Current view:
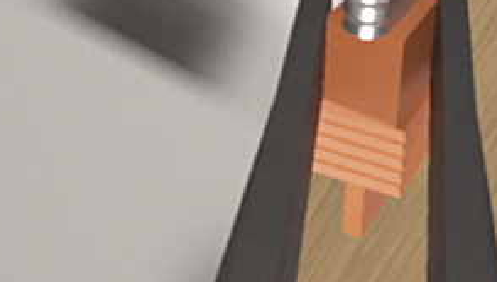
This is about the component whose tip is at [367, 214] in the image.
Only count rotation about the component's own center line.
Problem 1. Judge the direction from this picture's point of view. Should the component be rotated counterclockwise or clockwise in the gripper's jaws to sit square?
counterclockwise
